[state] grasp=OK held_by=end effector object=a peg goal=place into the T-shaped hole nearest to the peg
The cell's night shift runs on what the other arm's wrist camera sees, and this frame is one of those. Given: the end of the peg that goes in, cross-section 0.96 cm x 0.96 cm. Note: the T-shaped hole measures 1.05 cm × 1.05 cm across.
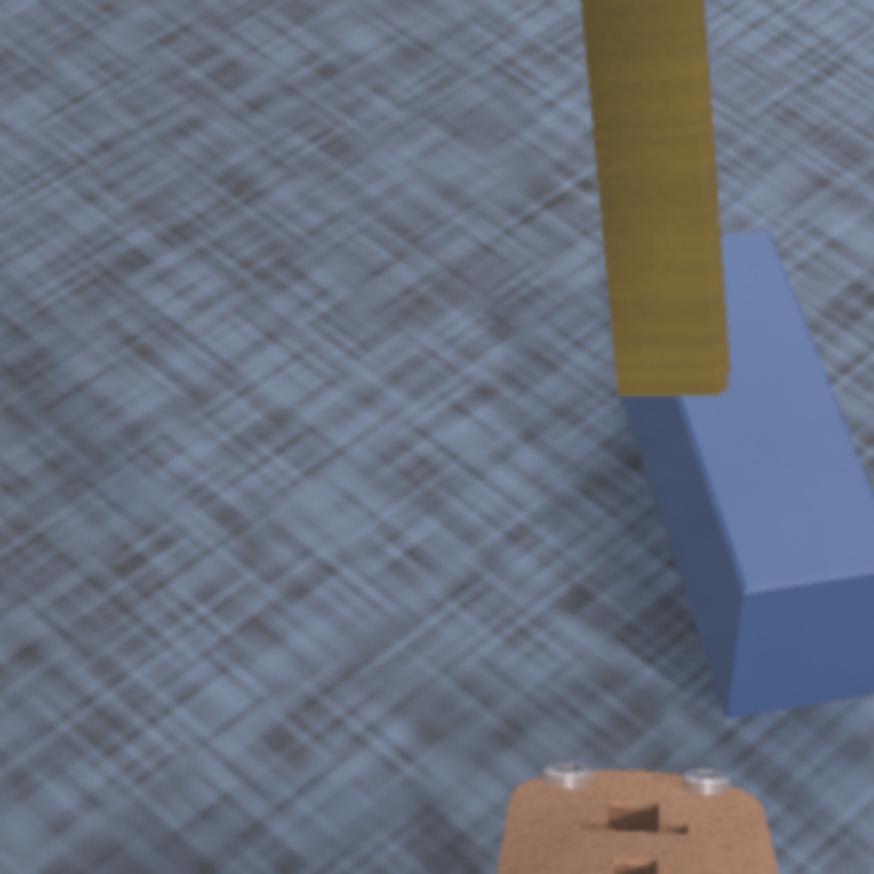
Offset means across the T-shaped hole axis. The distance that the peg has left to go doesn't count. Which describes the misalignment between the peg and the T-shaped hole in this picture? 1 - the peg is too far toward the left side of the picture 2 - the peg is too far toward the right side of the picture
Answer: 2
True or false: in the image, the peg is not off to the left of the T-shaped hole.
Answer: True
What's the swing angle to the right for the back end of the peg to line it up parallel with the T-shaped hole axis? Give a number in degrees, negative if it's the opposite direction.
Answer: 8
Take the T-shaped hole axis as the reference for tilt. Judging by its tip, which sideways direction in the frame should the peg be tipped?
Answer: Left
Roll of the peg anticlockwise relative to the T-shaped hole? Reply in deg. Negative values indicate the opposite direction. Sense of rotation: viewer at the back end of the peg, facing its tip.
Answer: -26
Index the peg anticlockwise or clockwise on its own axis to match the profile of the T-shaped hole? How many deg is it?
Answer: anticlockwise, 26°
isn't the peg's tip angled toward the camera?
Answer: no
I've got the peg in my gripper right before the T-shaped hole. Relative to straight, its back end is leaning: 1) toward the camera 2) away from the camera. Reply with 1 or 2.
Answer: 1
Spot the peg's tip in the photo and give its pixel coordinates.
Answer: (688,384)
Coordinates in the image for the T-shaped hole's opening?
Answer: (634,816)
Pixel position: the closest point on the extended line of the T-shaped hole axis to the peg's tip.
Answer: (656,382)
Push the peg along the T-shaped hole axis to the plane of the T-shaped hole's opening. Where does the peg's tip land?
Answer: (664,817)
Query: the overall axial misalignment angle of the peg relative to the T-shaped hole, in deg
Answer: 10°
